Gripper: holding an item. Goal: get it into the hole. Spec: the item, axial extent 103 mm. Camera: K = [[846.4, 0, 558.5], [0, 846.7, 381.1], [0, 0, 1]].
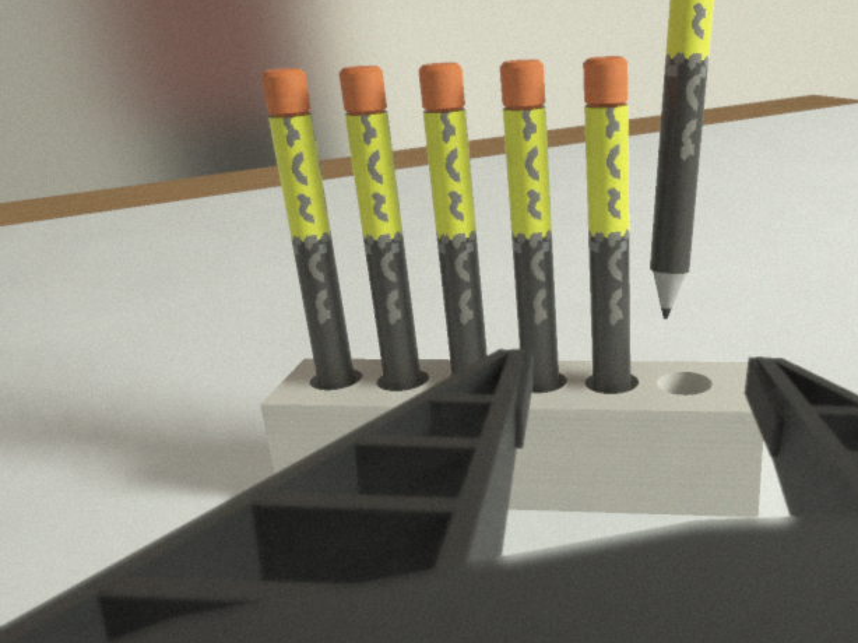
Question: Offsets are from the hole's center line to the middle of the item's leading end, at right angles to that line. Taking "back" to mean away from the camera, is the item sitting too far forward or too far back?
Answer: too far back
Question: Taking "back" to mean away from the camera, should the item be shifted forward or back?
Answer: forward
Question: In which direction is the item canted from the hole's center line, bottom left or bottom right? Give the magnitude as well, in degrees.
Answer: 4.0 degrees left
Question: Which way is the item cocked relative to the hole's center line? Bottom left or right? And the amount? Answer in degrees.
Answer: 4.0 degrees left
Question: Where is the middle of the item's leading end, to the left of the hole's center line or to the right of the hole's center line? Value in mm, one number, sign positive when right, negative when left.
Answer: -5.2
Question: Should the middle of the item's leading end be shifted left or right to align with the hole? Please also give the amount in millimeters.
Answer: 5.2 mm right
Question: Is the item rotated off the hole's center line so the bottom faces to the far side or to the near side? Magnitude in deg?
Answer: 8.5 degrees to the near side
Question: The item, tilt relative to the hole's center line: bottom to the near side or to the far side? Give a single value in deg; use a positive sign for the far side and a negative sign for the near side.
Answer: -8.5
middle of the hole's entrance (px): (684, 383)
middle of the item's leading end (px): (665, 319)
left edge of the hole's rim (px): (657, 382)
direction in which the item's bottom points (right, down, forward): [-0.04, 0.95, 0.30]
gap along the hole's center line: 17.2 mm
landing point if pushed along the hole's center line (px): (664, 379)
